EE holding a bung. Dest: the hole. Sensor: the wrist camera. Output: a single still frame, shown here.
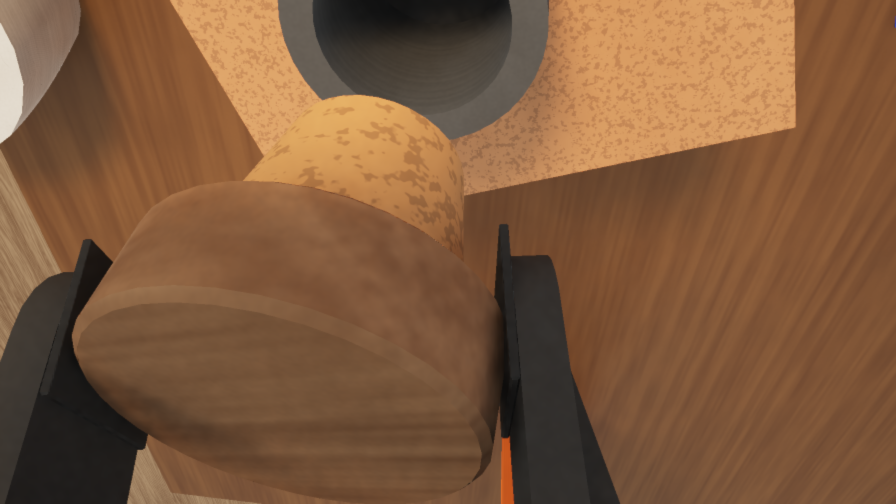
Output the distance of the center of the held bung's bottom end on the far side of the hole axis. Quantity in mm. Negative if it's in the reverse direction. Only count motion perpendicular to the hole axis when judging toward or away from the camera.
+8.8
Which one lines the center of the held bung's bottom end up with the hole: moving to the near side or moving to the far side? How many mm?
Near side, 8.8 mm
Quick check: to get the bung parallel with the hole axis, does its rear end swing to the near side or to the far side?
Near side
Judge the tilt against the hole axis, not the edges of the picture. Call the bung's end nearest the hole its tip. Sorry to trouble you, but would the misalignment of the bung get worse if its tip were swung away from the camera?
No
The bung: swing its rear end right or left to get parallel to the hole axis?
Right
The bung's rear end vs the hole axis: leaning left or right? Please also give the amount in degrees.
Left, 1.6°
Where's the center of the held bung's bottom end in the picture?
(375, 169)
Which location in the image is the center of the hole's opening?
(411, 27)
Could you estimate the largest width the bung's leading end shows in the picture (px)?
182 px
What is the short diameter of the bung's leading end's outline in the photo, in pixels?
125 px
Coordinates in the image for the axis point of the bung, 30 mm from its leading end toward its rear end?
(308, 349)
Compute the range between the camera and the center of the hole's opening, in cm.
11.5 cm
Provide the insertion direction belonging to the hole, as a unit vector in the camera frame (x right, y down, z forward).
[0.11, -0.67, 0.74]
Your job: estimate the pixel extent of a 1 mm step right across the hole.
6.2
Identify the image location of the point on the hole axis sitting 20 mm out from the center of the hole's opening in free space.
(390, 88)
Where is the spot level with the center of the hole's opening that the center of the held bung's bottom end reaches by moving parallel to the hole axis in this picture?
(405, 76)
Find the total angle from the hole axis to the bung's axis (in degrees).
8.9°
